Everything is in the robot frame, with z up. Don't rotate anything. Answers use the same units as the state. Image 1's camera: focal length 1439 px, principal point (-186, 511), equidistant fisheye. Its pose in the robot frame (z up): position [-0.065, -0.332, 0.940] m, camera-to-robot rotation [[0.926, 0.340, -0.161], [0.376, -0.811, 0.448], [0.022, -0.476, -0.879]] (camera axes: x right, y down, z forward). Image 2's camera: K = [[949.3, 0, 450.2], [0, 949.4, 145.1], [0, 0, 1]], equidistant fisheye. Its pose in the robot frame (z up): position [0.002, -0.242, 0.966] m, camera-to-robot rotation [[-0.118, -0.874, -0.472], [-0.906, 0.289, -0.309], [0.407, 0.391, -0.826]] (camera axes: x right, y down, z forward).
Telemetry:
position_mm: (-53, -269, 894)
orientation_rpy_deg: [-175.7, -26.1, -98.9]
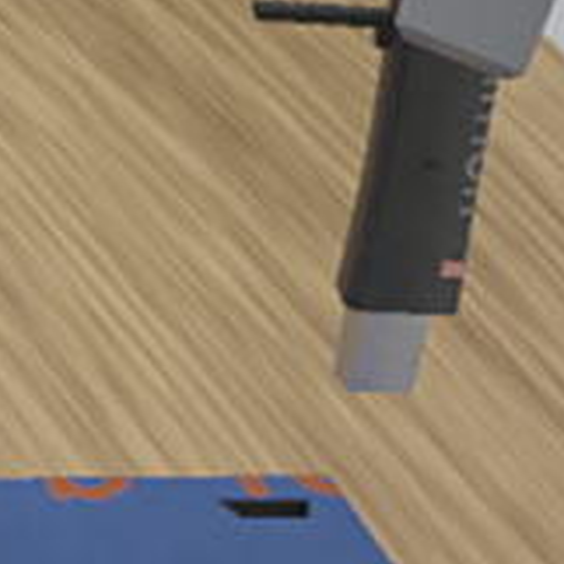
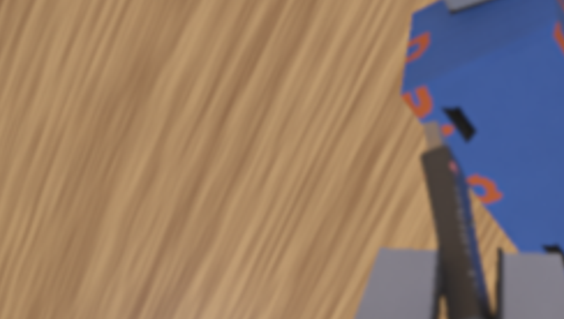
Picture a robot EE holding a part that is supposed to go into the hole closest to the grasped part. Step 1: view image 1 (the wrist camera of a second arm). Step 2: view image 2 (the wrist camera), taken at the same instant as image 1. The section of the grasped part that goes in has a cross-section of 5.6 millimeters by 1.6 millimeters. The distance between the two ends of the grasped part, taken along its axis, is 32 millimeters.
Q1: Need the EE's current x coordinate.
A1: -53
